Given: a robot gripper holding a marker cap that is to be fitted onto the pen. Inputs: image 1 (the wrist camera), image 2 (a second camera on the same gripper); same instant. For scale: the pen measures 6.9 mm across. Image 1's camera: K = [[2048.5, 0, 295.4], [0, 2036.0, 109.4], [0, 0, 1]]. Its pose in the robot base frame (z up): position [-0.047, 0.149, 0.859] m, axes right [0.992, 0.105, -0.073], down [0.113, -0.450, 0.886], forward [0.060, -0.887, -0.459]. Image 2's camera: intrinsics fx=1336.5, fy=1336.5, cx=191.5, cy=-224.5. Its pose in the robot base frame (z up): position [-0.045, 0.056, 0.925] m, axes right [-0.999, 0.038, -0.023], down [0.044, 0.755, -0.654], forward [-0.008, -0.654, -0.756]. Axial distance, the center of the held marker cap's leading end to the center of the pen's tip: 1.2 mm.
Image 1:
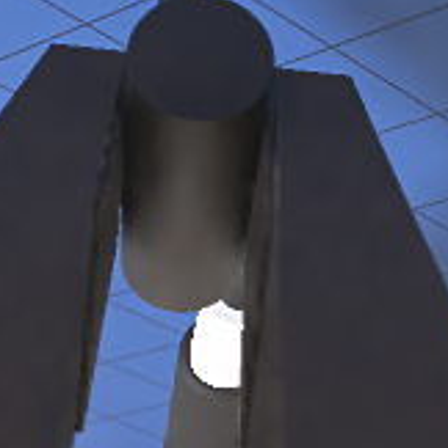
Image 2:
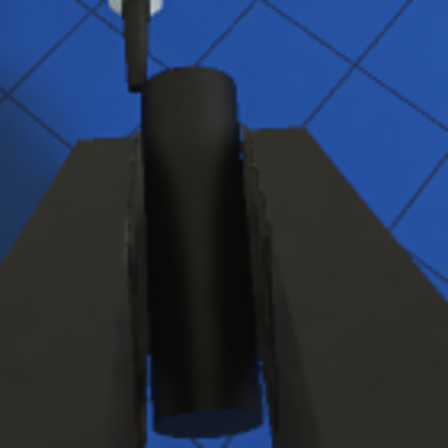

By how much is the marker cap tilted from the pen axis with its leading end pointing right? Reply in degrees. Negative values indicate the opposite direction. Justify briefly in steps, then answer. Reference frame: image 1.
Leading end at [181, 257]
30 mm back along its center line: [197, 88]
If it were straight, that would be at [204, 100]
The difference has a component of 8.8 px left
At about 13.61 px/mm, that's 8.8 / 13.61 = 0.6 mm
Its tail end leans asin(0.6 / 30) = 1° that way, so its leading end points right
Final answer: +1

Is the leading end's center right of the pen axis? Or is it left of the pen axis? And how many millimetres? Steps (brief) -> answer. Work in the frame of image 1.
Leading end at [181, 257], pen at [248, 246]
Gap along the axis ≈ 1.2 mm
Pushed straight on, it lands at [180, 262]
Its miss has a component of 64.0 px left
Scale that way ≈ 11.46 px/mm
Offset = 64.0 / 11.46 = 5.6 mm
Final answer: 5.6 mm left

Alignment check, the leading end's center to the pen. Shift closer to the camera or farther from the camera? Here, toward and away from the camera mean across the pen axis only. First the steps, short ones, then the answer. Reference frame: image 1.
Image 1: leading end at [181, 257], pen at [248, 246]
Image 2: leading end at [187, 86], pen at [136, 89]
Let g be the gap along the axis, d the offset away from image 1's camera, and s the offset to the right in image 1
s ≈ -5.6 mm
In image 1 it looks -2.2 mm out along the axis: 0.4 g + 0.92 d + 0.04 s = -2.2
In image 2 it looks -0.1 mm out along the axis: 0.88 g + 0.47 d - 0.01 s = -0.1
Solving: g = 1.3 mm, d = -2.7 mm
Final answer: Farther

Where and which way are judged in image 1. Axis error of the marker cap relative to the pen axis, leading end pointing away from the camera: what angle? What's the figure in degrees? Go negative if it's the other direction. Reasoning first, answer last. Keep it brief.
Leading end at [181, 257]
30 mm back along its center line: [197, 88]
If it were straight, that would be at [204, 100]
The difference has a component of 11.3 px farther from the camera
At about 11.99 px/mm, that's 11.3 / 11.99 = 0.9 mm
Its tail end leans asin(0.9 / 30) = 2° that way, so its leading end points closer to the camera
Final answer: -2
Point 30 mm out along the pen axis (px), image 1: [282, 89]
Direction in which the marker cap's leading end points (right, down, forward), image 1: [-0.09, 0.48, 0.87]
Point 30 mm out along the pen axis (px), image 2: [140, 367]
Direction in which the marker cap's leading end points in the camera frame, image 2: [-0.06, -0.78, 0.63]
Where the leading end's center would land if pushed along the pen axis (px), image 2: [187, 77]
